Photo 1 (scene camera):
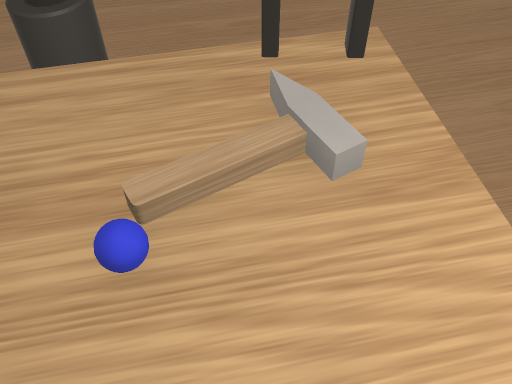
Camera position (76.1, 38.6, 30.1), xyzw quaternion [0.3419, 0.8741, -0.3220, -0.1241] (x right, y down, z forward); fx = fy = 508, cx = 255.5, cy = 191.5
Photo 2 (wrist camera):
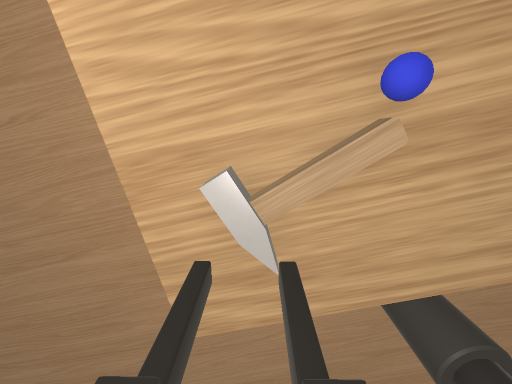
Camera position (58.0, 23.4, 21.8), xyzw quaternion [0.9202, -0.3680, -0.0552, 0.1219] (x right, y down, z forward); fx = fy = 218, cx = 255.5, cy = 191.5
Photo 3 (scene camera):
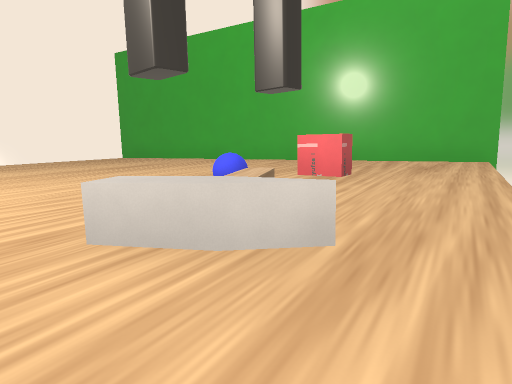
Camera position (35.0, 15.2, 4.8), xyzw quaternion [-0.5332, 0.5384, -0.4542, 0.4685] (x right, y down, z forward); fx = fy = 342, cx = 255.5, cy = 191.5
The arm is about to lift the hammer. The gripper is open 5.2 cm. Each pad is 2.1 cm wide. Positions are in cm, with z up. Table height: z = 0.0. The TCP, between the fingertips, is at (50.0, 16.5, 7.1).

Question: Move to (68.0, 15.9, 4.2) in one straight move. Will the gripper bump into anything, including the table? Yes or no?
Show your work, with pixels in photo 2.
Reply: Path of the gripper's tip: (245, 272) to (423, 111)
Height above the table: 7.1 cm to 4.2 cm
Nothing is in the way.
Answer: No

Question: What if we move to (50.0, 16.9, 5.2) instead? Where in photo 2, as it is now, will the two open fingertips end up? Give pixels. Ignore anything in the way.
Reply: (213, 255) and (273, 256)

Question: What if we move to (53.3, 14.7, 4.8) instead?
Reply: (258, 246) and (318, 247)

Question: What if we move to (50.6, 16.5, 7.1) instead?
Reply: (216, 267) and (284, 268)
